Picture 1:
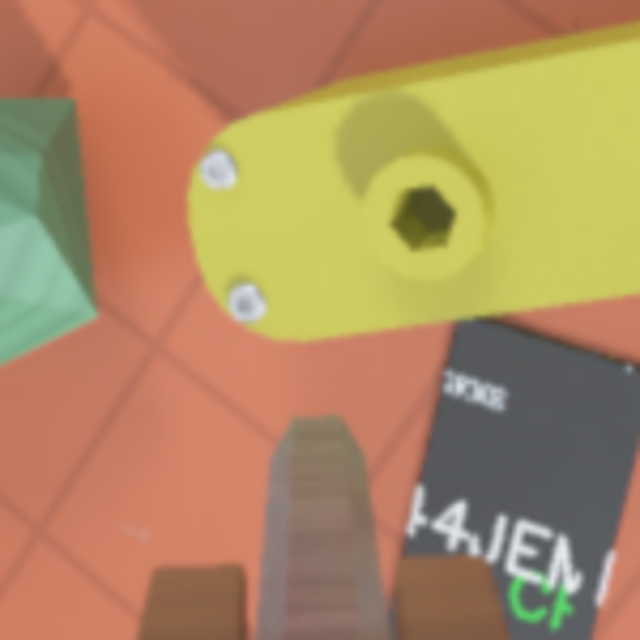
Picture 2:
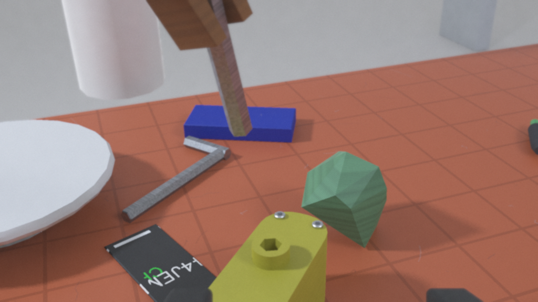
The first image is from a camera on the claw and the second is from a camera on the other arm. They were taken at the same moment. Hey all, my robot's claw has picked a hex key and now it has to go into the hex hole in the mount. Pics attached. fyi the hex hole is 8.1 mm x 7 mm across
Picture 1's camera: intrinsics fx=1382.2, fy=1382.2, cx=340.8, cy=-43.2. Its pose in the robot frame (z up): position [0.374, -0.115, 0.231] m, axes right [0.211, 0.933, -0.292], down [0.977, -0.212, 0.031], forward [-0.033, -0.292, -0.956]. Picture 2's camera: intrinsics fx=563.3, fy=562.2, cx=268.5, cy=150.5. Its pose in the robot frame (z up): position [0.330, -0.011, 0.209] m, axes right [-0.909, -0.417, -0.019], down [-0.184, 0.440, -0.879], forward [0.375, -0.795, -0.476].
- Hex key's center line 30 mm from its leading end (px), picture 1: (321, 620)
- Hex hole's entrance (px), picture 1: (422, 218)
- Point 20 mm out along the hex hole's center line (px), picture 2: (269, 197)
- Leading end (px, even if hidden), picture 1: (317, 455)
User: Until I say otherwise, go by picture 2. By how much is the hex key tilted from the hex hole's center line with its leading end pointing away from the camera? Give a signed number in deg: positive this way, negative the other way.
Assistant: 17
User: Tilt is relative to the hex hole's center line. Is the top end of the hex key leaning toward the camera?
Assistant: Yes
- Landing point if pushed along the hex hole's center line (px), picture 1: (440, 306)
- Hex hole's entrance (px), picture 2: (270, 244)
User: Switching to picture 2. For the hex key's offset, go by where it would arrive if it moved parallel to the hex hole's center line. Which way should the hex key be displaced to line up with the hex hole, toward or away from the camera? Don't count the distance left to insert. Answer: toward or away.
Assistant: toward
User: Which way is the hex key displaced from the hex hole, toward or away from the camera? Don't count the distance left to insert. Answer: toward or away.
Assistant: away
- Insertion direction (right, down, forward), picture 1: [0.29, -0.03, 0.96]
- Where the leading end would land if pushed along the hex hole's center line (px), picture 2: (246, 237)
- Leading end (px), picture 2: (241, 130)
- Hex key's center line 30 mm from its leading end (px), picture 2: (222, 56)
